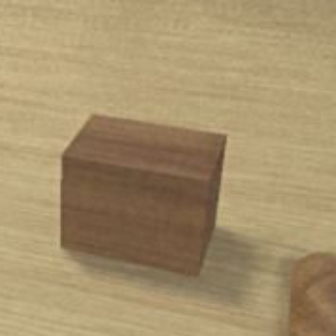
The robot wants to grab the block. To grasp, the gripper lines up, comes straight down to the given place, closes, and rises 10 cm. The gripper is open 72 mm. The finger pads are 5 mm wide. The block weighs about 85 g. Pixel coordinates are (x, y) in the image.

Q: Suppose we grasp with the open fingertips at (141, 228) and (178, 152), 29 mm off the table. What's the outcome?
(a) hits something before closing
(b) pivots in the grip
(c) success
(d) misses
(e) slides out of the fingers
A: c
